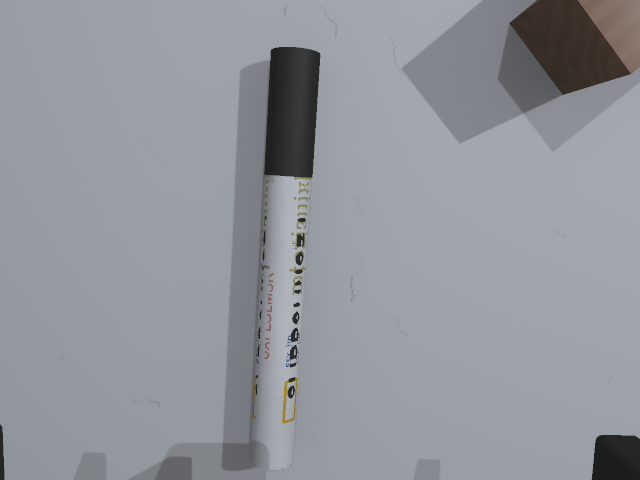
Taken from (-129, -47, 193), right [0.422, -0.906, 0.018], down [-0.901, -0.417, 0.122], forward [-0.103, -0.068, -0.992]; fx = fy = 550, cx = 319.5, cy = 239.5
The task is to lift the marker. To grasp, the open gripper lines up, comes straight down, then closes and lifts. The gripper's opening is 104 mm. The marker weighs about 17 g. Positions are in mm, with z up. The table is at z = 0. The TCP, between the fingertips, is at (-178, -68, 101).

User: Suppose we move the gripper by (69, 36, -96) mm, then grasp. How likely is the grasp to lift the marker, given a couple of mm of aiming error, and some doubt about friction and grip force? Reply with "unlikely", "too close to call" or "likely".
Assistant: likely

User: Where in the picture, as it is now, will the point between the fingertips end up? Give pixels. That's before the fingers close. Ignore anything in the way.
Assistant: (295, 97)

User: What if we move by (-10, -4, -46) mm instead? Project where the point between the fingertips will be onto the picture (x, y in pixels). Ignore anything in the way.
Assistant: (301, 416)

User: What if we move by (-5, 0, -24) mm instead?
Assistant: (293, 431)
